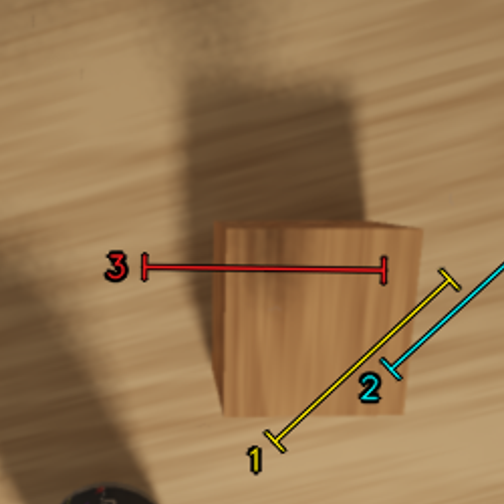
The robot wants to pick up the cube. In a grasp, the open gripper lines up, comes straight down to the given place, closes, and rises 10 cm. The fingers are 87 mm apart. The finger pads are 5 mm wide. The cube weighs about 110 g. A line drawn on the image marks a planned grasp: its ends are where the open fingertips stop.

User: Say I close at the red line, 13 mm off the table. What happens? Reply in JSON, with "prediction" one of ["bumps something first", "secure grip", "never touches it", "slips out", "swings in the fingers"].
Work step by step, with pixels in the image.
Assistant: Open fingertips: (144, 267) and (383, 270)
Way in: clear.
The fingers overlap it by 45 mm from their tips.
Width at the pads: 57 mm
Once gripped, the pads press on it about 5° from head-on.
Weight: about 110 g
Center of mass: (301, 310), 12 mm horizontally from the middle of where it's gripped
The pads can hold that.
Answer: {"prediction": "secure grip"}
